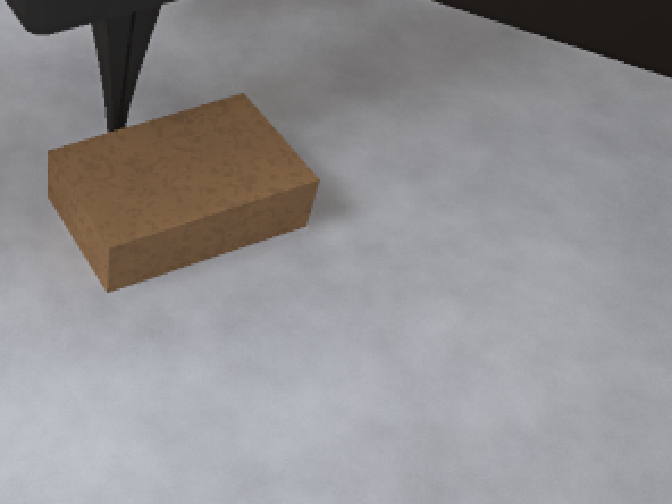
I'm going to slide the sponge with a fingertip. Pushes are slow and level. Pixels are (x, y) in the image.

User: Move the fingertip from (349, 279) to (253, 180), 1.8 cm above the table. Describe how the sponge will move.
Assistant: It slides, and turns counterclockwise by about 15° (seen from above).
